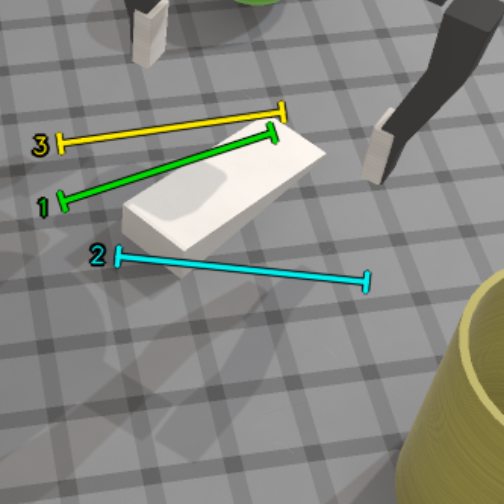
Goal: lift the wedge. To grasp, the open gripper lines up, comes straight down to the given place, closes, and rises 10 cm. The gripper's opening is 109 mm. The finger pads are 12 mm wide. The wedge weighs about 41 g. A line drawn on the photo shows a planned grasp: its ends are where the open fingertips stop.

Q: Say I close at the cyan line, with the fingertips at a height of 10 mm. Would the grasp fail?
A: Yes.
